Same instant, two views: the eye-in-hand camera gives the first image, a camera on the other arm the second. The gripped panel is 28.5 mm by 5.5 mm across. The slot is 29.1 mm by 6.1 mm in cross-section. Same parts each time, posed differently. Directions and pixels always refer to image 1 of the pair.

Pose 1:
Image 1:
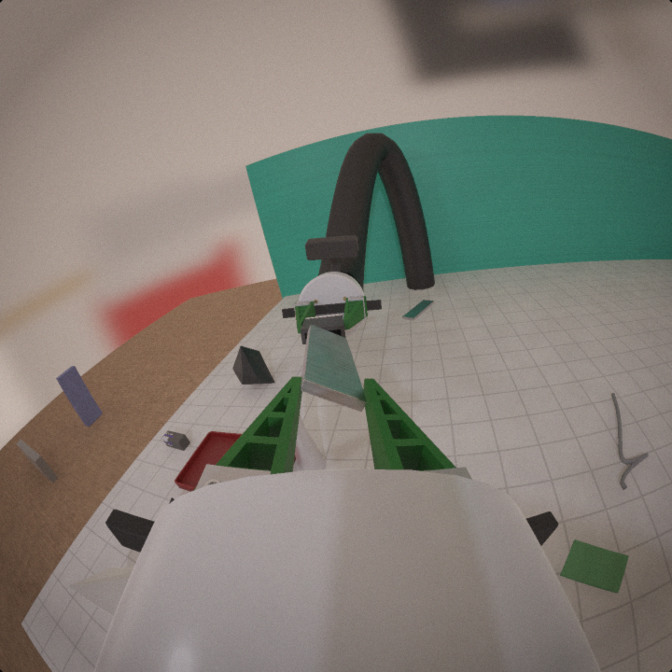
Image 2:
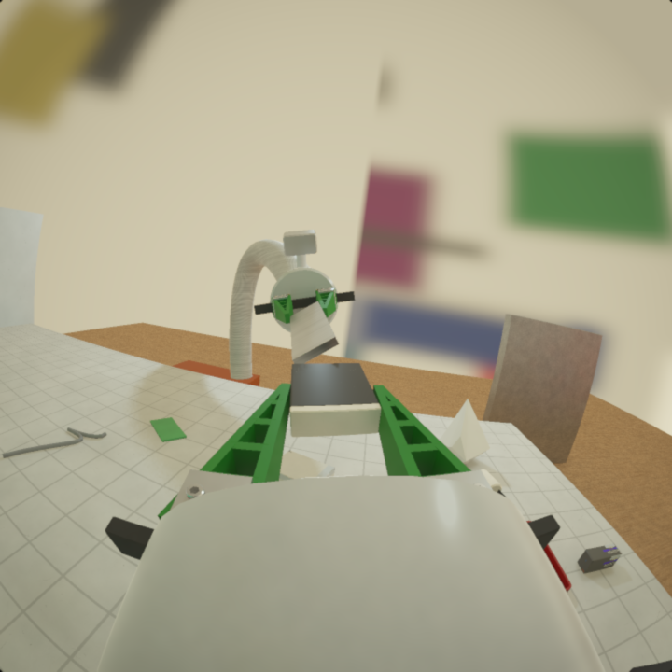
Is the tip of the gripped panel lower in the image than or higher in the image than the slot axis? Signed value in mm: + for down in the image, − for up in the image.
-5.3
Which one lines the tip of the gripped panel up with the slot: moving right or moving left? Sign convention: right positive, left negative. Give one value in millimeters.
-3.7
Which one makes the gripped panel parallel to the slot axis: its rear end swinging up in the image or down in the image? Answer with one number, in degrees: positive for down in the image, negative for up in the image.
0
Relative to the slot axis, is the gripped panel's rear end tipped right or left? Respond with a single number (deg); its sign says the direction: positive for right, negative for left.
2
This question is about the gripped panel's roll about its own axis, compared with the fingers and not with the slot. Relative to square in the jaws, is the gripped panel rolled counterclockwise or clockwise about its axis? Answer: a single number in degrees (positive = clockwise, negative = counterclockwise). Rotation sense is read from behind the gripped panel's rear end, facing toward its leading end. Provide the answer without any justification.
21
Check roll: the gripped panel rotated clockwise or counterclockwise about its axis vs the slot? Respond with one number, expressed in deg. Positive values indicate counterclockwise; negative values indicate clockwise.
-29
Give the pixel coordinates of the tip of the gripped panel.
(327, 334)

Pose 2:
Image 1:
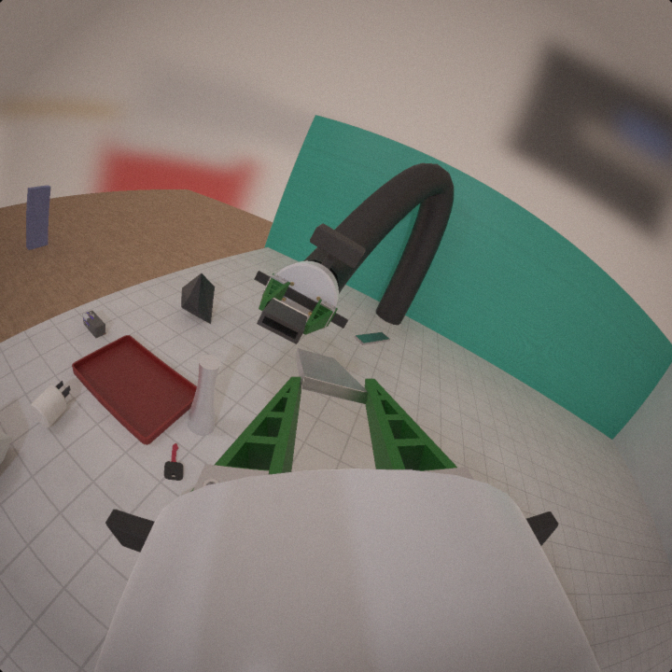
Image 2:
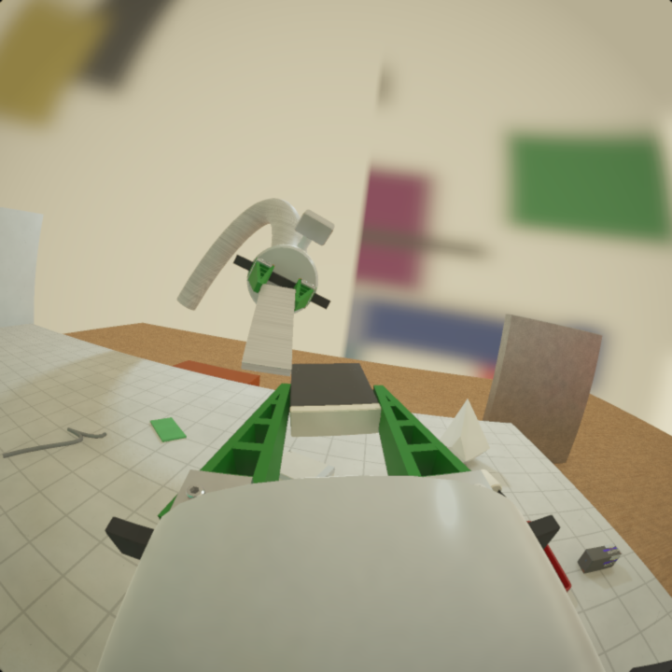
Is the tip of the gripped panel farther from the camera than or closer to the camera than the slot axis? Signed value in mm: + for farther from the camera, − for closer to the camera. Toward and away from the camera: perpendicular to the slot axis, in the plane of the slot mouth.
10.1
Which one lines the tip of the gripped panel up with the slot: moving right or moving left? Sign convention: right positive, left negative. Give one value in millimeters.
-31.4
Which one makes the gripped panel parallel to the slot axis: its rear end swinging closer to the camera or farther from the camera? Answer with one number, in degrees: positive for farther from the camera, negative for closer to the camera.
17
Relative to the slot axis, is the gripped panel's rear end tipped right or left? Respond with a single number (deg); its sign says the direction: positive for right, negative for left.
3
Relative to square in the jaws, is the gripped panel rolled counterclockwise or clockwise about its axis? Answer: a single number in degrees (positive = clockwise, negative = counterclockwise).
15
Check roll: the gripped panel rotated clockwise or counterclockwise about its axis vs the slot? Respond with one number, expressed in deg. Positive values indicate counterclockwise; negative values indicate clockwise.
11
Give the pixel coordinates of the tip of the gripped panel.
(314, 356)

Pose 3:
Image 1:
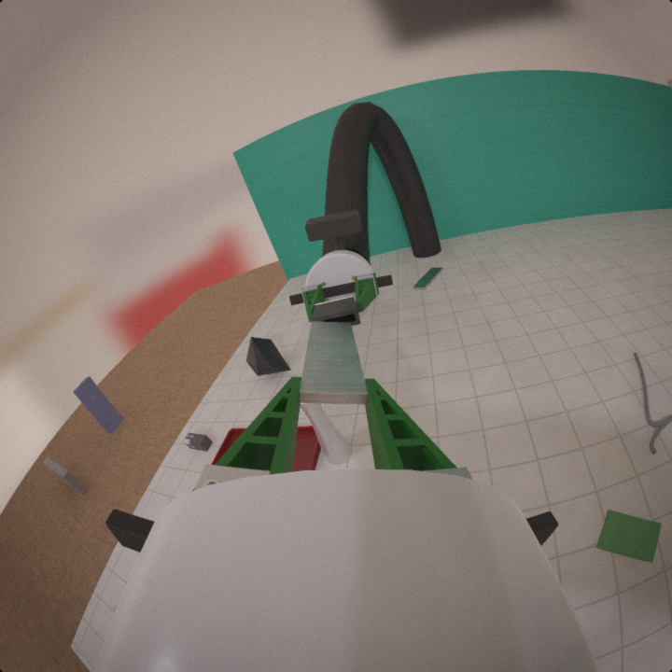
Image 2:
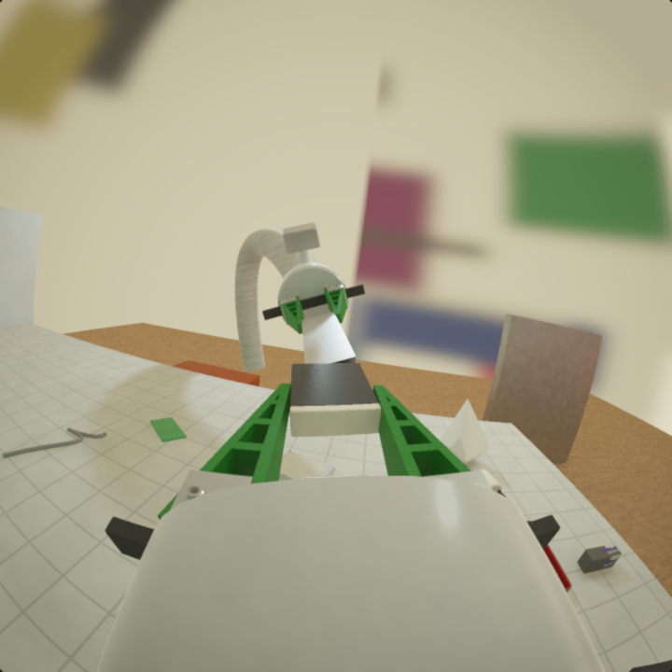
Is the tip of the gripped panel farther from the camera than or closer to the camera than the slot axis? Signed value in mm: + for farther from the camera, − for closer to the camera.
0.5
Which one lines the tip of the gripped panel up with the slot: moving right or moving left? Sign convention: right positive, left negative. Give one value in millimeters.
3.9
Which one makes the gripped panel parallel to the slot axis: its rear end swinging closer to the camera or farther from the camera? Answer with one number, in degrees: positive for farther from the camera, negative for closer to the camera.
0
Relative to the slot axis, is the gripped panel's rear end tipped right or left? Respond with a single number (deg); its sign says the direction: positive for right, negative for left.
1
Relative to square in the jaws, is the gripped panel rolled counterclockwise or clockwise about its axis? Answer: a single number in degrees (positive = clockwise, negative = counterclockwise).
0
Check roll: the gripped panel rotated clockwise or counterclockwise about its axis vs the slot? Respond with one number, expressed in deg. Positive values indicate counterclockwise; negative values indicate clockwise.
-15
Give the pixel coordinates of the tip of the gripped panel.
(331, 325)
